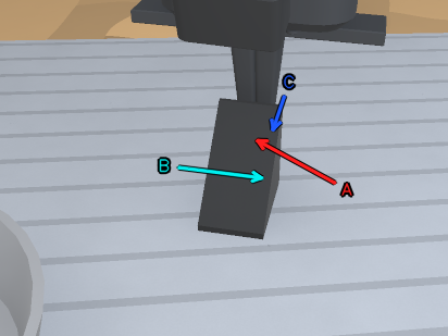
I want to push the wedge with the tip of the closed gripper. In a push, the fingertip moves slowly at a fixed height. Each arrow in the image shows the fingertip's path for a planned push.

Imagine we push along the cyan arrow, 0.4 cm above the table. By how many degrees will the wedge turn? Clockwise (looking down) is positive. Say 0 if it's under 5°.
48

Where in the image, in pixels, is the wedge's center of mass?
(243, 171)

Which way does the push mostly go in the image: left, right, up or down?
right

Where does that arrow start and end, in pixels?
From (179, 167) to (261, 177)
